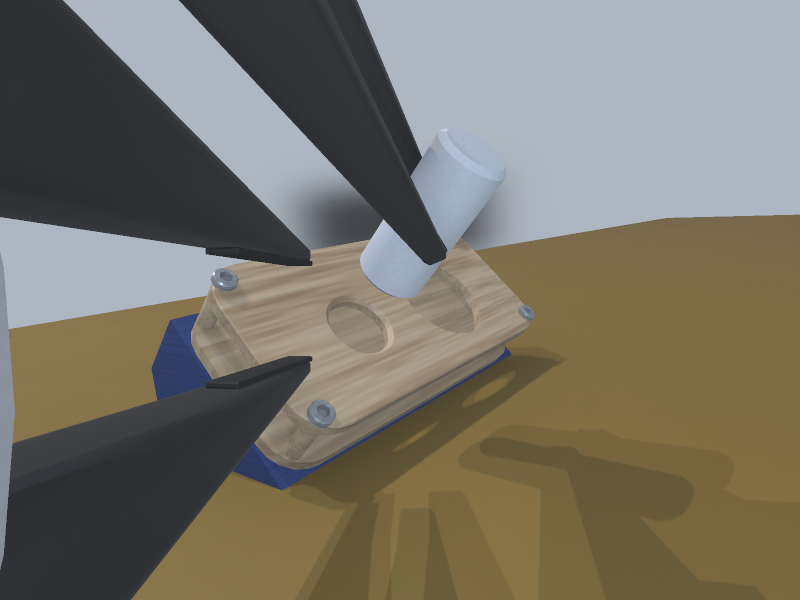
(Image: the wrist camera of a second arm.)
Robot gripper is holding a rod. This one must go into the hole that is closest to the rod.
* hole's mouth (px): (360, 324)
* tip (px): (388, 276)
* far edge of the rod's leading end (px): (397, 263)
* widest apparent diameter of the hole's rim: 67 px
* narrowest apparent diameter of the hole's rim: 43 px
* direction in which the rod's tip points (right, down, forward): [-0.49, 0.66, 0.56]
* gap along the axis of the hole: 16.8 mm
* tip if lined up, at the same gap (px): (387, 285)
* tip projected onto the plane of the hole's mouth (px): (361, 314)
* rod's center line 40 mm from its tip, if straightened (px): (467, 161)
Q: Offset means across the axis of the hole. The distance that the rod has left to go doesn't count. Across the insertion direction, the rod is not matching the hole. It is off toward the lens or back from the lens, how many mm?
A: Back from the lens, 3.9 mm.
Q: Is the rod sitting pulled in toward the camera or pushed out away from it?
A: Pushed out away from the camera, 3.9 mm.
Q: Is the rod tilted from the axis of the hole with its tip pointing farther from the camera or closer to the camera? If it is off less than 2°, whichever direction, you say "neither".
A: neither
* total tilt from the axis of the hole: 0.1°
